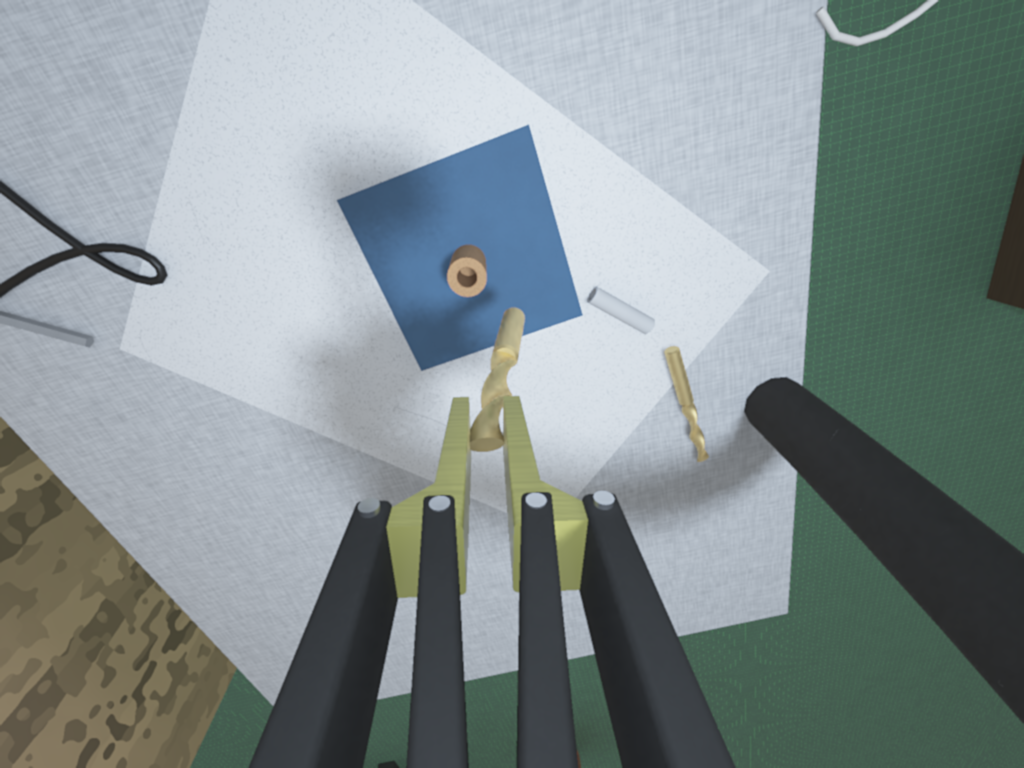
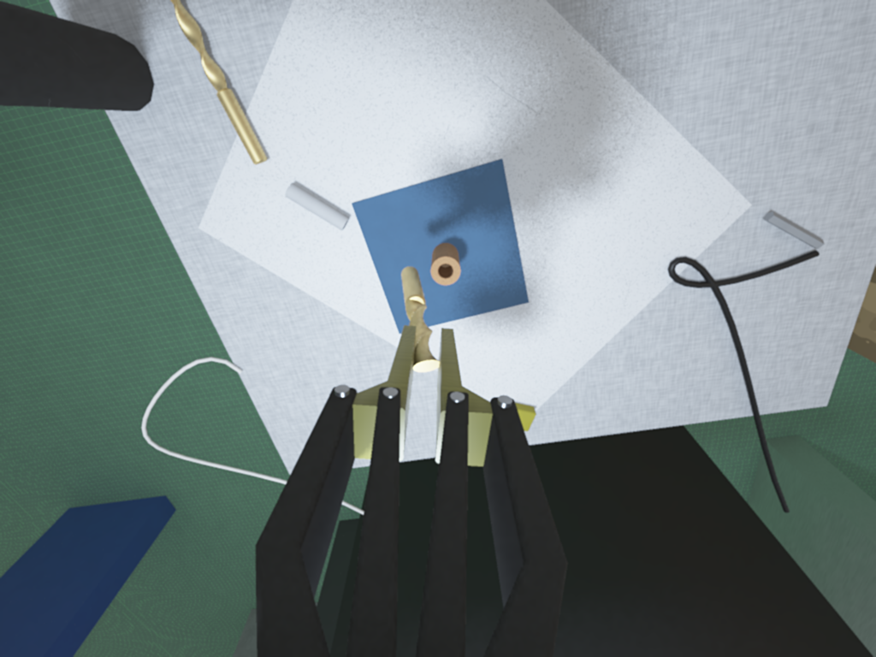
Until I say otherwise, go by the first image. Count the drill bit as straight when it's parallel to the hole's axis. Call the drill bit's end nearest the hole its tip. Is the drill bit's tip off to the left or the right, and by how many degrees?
The right, 8°
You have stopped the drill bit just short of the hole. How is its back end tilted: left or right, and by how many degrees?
Left, 8°
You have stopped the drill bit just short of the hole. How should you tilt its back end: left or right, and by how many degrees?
Right, 8°
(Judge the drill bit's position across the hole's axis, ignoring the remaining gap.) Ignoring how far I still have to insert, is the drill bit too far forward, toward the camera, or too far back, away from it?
It's too far back.
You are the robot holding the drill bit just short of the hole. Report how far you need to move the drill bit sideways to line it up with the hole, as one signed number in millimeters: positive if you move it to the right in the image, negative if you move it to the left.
-25.9 mm
